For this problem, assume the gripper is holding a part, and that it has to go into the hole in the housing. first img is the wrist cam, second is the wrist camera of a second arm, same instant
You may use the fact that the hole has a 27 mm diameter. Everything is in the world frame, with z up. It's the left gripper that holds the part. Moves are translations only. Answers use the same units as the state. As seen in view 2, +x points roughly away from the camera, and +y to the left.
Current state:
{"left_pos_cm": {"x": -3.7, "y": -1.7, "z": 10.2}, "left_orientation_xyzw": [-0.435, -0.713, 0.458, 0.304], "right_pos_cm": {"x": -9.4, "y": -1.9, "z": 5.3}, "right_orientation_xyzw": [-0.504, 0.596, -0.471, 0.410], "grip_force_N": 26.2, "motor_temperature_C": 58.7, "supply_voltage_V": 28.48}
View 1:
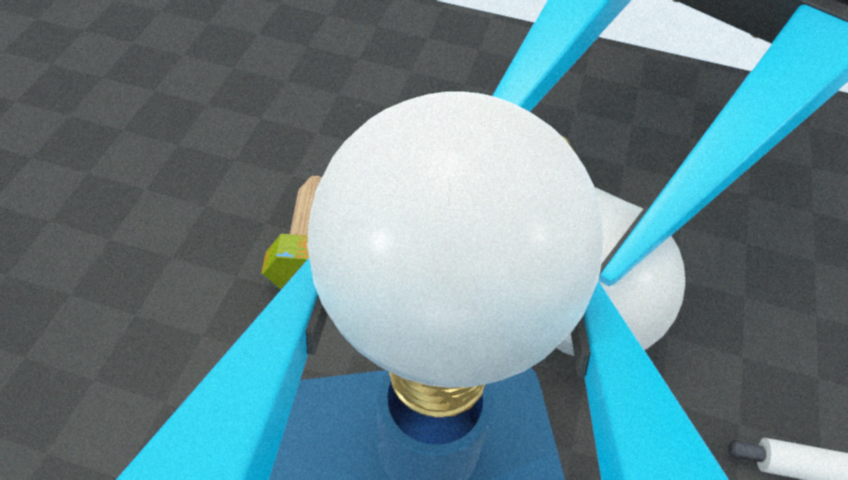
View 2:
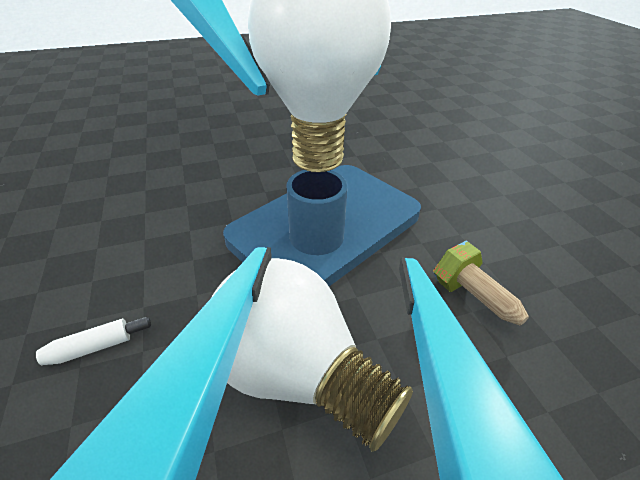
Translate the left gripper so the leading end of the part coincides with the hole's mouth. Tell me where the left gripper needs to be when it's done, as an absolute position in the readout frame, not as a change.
{"x": -3.7, "y": -1.7, "z": 8.7}
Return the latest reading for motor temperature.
58.7 C
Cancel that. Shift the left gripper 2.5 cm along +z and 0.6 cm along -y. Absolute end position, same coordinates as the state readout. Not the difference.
{"x": -3.7, "y": -2.3, "z": 12.7}
